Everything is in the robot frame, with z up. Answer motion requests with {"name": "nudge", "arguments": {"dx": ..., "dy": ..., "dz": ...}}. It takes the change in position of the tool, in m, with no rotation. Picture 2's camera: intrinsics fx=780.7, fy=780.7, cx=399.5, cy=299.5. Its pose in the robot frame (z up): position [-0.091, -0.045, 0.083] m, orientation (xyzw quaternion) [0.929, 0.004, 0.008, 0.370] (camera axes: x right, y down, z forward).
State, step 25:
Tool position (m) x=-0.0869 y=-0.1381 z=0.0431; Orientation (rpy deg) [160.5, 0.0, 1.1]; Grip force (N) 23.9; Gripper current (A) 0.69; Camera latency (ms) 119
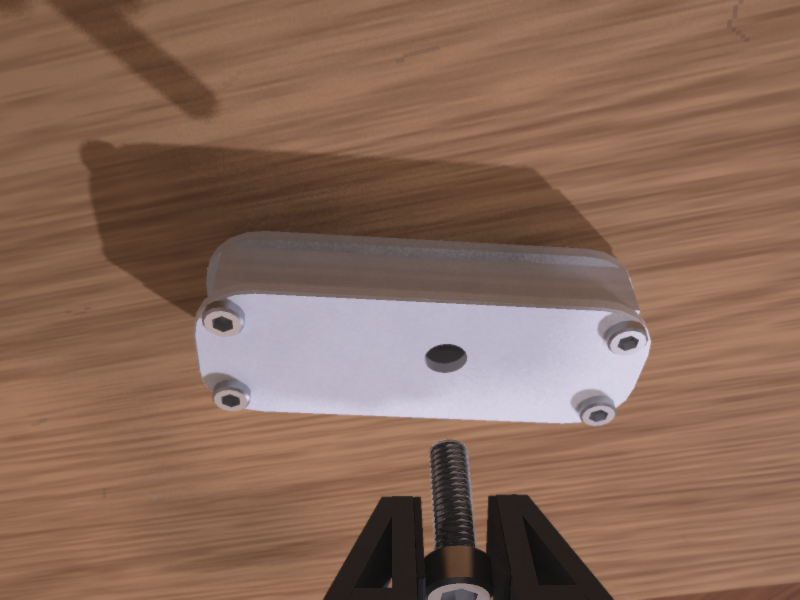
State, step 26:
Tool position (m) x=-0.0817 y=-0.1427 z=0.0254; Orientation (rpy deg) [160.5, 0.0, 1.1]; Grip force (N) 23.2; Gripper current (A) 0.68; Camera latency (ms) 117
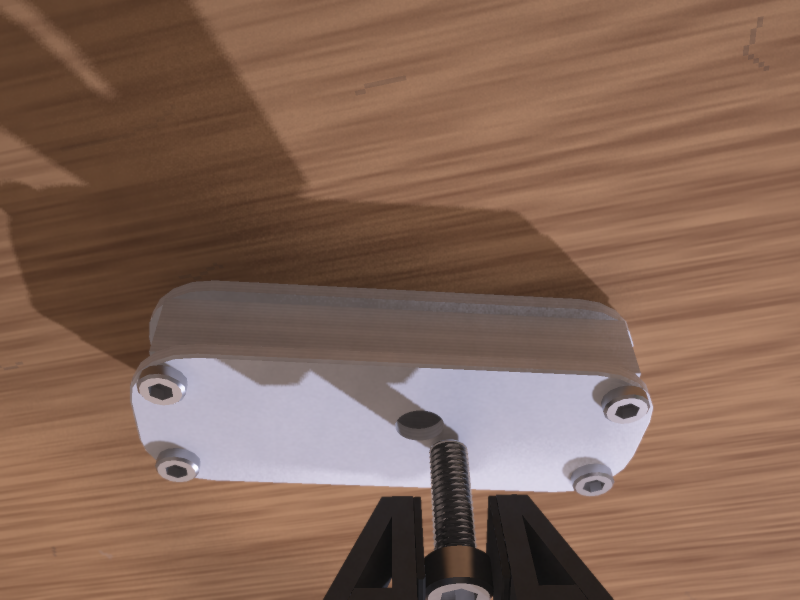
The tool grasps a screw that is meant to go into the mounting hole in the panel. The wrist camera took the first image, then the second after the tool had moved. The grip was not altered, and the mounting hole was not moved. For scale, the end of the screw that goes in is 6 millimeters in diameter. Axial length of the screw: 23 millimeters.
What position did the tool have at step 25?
x=-0.0869 y=-0.1381 z=0.0431

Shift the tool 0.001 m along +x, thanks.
{"name": "nudge", "arguments": {"dx": 0.0010, "dy": 0.0000, "dz": 0.0000}}

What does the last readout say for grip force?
23.2 N
